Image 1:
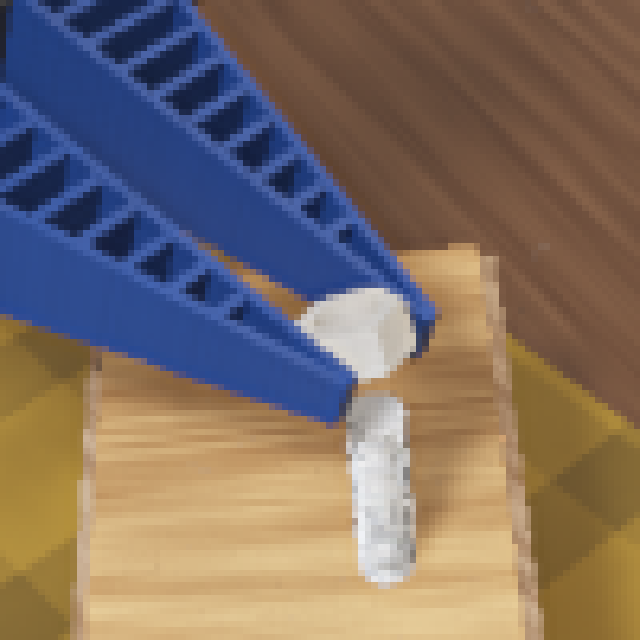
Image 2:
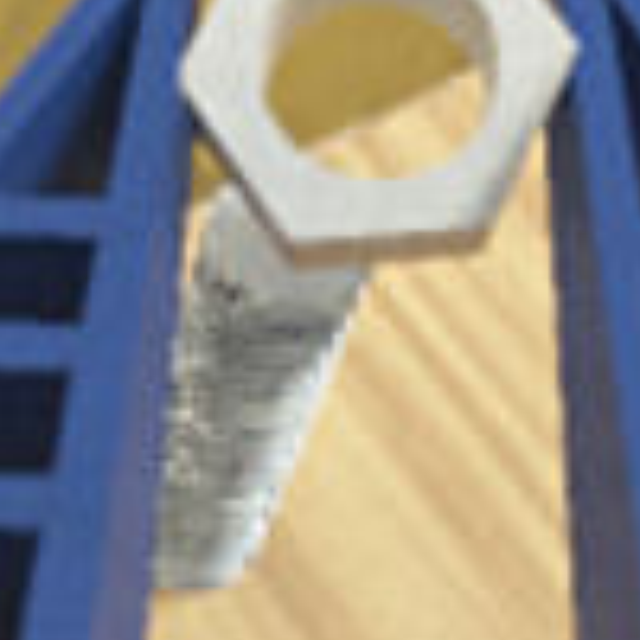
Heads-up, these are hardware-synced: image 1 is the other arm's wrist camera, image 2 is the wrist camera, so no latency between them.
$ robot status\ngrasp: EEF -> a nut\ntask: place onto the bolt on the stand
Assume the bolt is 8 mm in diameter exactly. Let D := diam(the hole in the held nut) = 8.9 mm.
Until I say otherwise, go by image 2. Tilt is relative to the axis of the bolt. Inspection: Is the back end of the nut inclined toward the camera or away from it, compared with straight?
The back end is inclined 25° toward the camera.

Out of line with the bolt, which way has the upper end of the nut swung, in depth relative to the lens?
Toward the lens

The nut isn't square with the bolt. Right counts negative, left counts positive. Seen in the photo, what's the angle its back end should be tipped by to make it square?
-4°

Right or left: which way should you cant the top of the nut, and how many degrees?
Right, 4 degrees

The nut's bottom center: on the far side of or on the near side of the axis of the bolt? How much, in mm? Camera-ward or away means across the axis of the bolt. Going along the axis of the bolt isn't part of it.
0.2 mm to the near side

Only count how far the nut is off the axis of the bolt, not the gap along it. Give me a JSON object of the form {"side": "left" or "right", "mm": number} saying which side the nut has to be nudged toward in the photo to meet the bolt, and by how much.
{"side": "left", "mm": 1.4}

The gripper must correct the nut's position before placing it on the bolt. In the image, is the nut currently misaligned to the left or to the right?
To the right
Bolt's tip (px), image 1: [375, 412]
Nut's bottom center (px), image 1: [361, 361]
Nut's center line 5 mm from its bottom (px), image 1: [350, 326]
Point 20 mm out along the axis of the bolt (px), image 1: [366, 302]
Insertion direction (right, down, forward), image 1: [0.08, 0.74, 0.67]
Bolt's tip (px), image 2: [293, 233]
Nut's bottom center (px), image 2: [373, 107]
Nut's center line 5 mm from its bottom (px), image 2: [377, 74]
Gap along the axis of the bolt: 10.5 mm
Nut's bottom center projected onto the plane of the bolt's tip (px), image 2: [322, 247]
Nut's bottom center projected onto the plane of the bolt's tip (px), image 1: [365, 417]

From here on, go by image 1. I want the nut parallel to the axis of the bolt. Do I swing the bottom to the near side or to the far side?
Far side
